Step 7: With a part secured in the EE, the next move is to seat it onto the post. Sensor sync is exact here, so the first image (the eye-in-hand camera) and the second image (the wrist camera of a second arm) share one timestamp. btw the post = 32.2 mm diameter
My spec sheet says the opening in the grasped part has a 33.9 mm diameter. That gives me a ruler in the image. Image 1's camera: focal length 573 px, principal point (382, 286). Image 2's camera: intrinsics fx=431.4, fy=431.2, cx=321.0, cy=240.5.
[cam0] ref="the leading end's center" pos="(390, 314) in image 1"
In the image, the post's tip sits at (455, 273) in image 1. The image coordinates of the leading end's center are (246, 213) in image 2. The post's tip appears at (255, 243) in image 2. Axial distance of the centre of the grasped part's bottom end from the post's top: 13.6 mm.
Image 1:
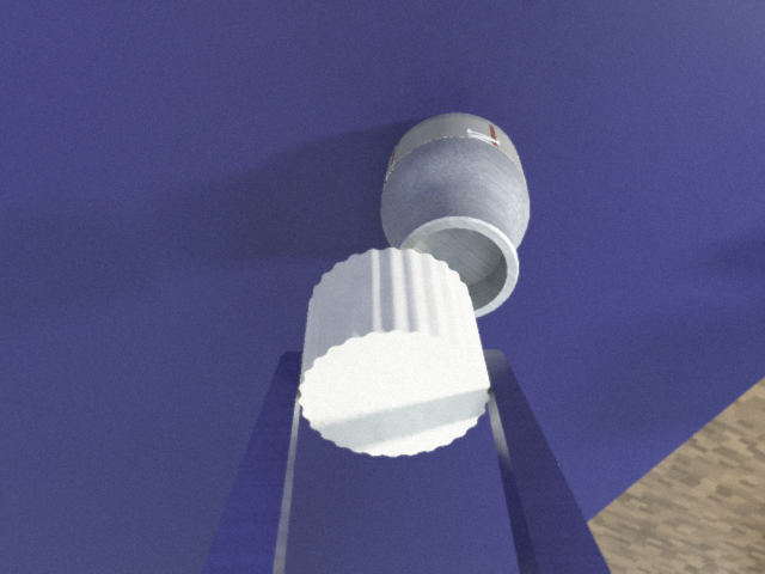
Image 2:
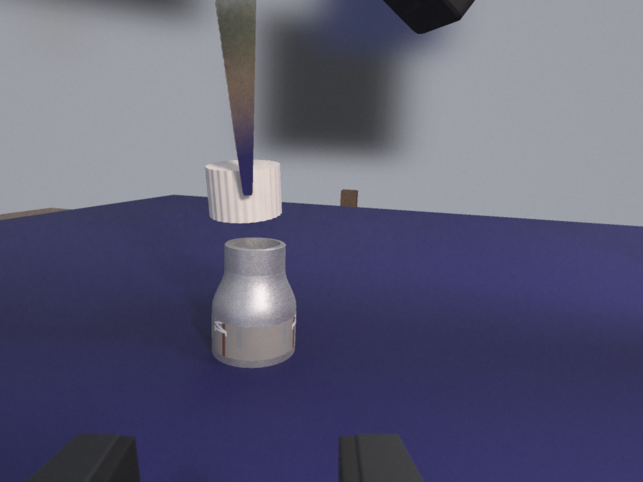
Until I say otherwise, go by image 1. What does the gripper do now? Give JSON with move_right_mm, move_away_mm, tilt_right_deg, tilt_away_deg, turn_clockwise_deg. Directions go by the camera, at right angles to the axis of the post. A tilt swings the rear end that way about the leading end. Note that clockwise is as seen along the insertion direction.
{"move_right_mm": 15.9, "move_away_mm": -4.2, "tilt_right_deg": -7, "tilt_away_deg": -5, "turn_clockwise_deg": 0}
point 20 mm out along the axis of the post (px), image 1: (456, 320)
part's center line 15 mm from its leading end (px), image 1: (392, 358)
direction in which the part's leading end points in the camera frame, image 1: [-0.02, -0.63, 0.78]
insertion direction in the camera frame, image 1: [0.09, -0.56, 0.82]
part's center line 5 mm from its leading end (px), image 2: (245, 204)
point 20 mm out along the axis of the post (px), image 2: (256, 205)
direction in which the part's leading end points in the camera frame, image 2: [0.01, 0.95, 0.32]
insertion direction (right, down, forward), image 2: [-0.04, 0.98, 0.20]
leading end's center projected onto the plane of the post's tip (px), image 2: (246, 237)
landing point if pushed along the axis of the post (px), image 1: (394, 283)
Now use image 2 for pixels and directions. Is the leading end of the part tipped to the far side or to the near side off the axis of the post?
far side
